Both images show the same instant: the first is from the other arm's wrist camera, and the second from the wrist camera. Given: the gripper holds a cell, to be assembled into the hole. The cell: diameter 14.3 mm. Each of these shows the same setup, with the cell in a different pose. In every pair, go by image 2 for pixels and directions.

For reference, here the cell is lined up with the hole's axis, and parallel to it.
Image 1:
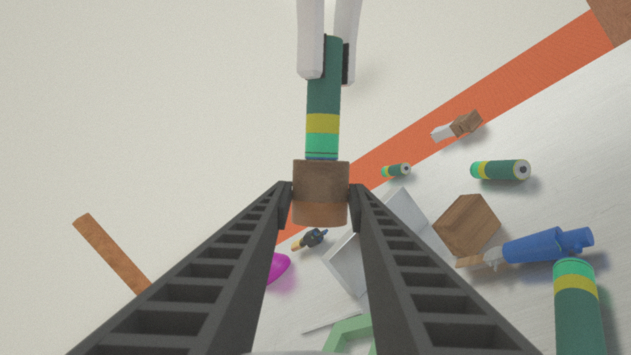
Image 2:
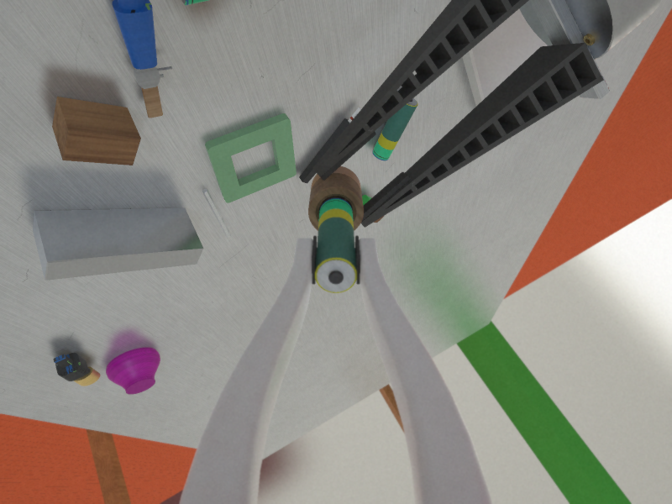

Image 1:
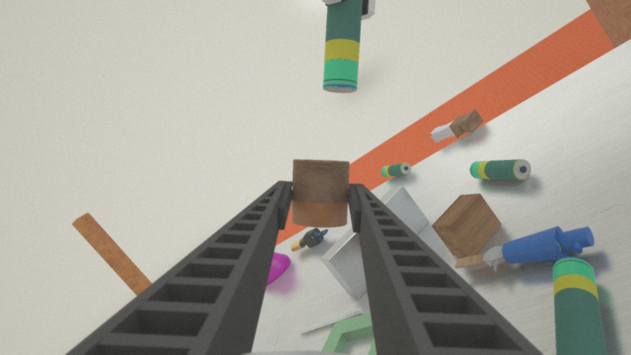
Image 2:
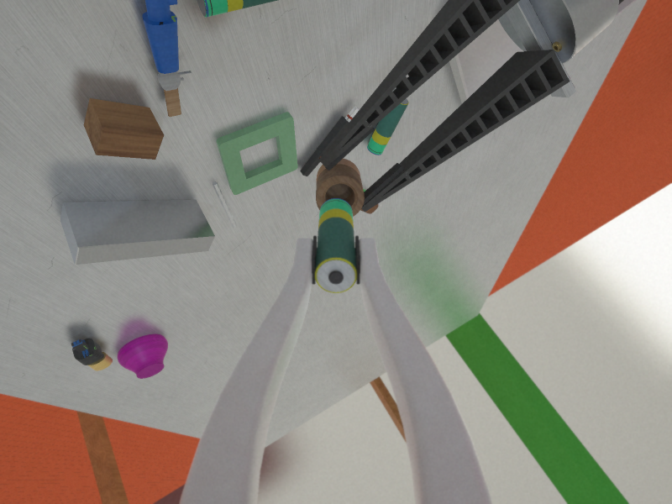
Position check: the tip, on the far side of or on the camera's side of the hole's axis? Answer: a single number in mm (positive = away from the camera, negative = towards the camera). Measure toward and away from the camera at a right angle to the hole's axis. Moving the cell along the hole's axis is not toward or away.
-6.3
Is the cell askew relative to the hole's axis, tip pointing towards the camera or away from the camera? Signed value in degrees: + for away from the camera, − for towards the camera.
0
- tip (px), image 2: (335, 213)

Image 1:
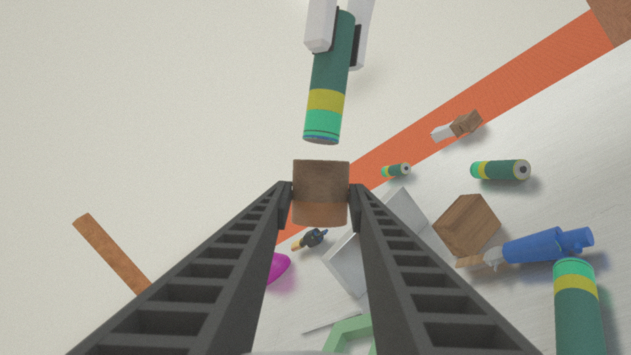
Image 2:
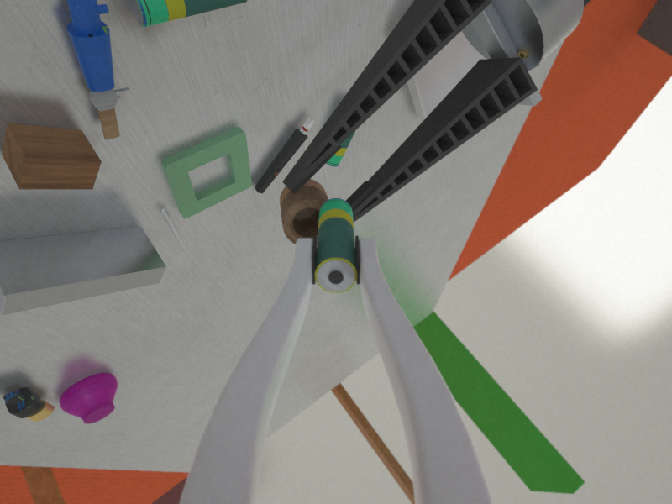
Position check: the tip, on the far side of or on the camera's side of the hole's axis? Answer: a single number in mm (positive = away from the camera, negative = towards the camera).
-5.1
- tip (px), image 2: (335, 213)

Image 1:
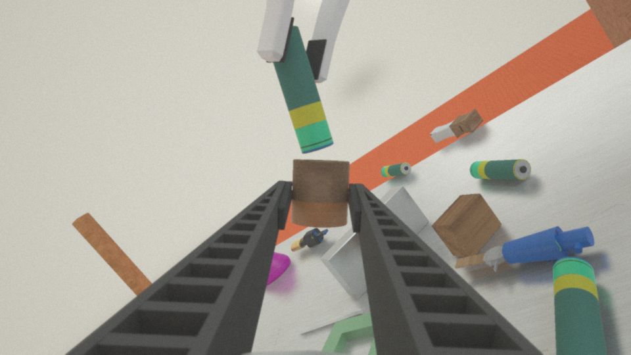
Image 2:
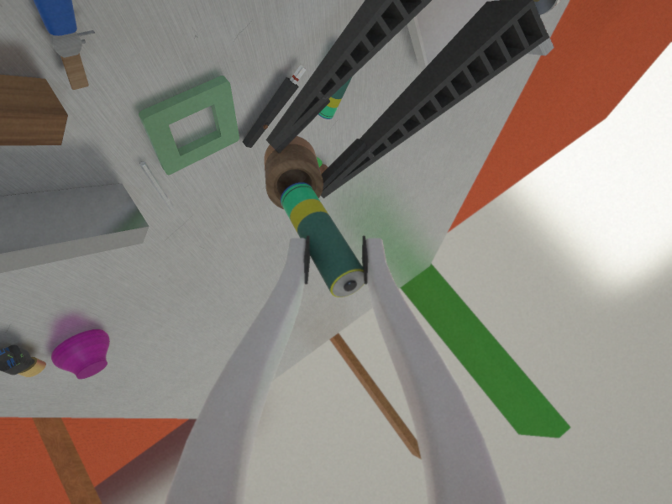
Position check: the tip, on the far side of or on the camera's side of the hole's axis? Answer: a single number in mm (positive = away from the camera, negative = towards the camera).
1.9
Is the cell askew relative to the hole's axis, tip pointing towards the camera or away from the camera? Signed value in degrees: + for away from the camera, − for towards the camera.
-14
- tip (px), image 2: (296, 196)

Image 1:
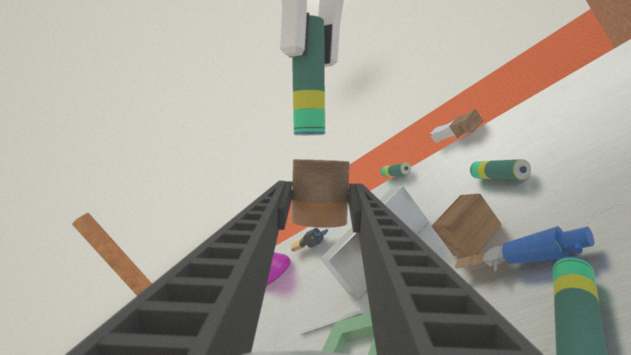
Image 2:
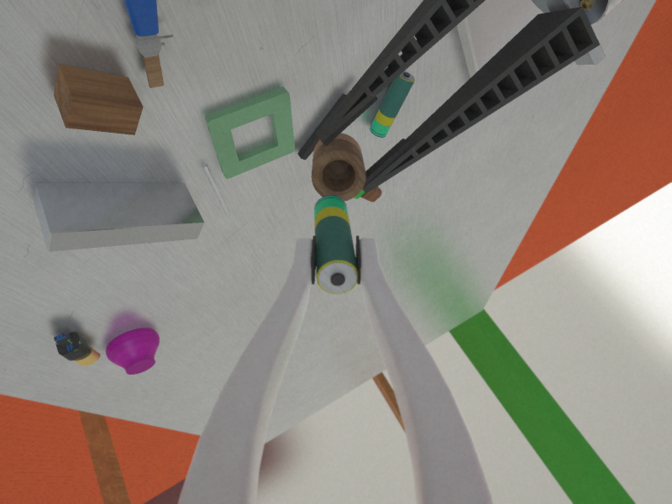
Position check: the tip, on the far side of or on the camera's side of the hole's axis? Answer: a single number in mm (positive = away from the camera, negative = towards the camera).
10.3
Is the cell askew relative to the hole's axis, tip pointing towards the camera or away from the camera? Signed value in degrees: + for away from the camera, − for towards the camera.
-2
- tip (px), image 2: (330, 209)

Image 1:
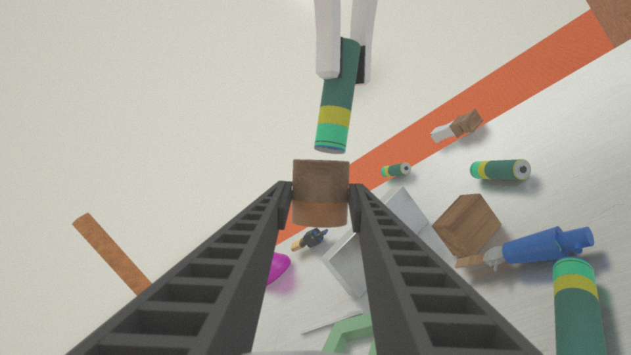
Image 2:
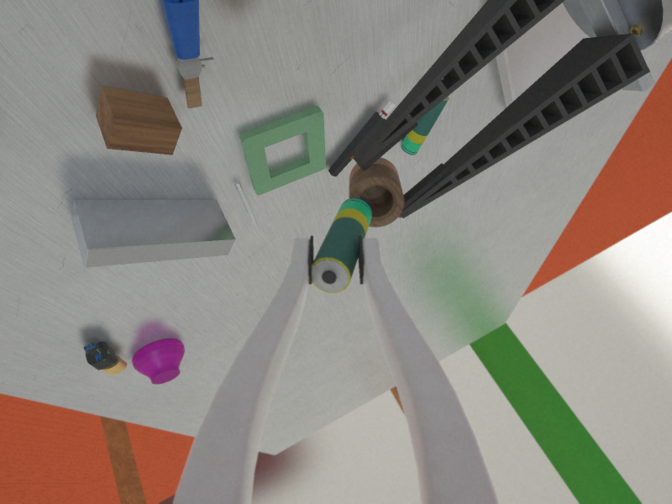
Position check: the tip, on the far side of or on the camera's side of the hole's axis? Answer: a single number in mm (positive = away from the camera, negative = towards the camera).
2.0
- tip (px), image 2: (355, 212)
